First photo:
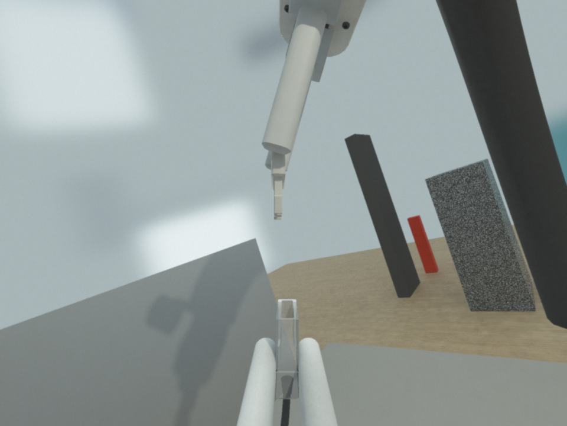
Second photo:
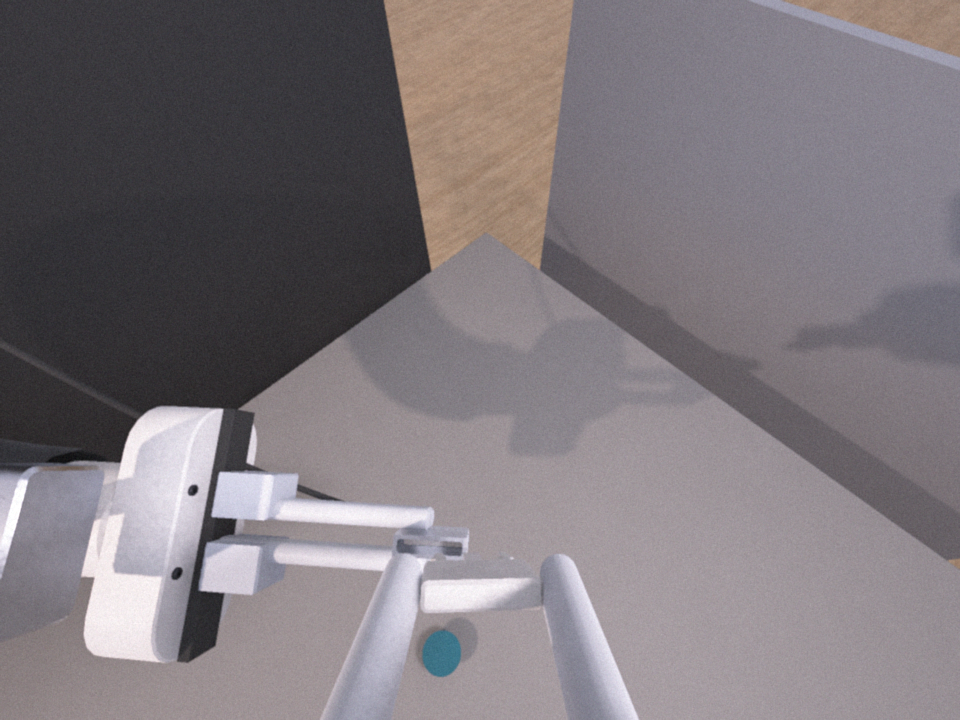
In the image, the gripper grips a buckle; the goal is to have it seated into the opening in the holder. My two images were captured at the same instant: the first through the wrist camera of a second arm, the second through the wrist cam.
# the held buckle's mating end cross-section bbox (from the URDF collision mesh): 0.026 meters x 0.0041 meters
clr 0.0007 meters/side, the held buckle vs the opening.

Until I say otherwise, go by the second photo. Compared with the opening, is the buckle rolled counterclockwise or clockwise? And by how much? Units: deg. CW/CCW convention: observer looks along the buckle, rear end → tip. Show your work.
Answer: Across its tip, its midline runs from (434, 559) to (505, 558)
Matched to the opening, that would run from (434, 557) to (505, 560)
So it's rolled about 3° counterclockwise
So: 3 degrees counterclockwise
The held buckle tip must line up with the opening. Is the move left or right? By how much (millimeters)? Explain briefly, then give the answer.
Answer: Tip at (470, 559), opening at (429, 547)
Gap along the axis ≈ 42.2 mm
Pushed straight in, it lands at (473, 537)
Its miss has a component of 43.2 px right
Scale that way ≈ 2.39 px/mm
Offset = 43.2 / 2.39 = 18.1 mm
So: 18.1 mm left
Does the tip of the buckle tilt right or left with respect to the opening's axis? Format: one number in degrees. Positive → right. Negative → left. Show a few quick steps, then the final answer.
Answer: Tip at (470, 559)
30 mm back along its center line: (479, 583)
If it were straight, that would be at (467, 583)
The difference has a component of 11.5 px right
At about 3.79 px/mm, that's 11.5 / 3.79 = 3.0 mm
Its rear end leans asin(3.0 / 30) = 6° that way, so its tip points left
So: -6
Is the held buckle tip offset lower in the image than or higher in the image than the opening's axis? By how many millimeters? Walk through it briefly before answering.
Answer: Tip at (470, 559), opening at (429, 547)
Gap along the axis ≈ 42.2 mm
Pushed straight in, it lands at (473, 537)
Its miss has a component of 10.2 px up in the image
Scale that way ≈ 2.55 px/mm
Offset = 10.2 / 2.55 = 4.0 mm
So: 4.0 mm higher
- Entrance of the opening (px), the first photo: (287, 308)
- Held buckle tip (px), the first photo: (277, 216)
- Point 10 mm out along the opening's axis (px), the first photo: (287, 285)
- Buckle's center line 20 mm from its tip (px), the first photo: (277, 180)
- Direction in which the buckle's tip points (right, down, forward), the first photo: [0.00, 0.98, -0.18]
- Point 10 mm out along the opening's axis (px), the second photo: (426, 552)
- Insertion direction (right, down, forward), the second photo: [-0.01, 0.23, 0.97]
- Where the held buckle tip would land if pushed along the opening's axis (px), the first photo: (277, 298)
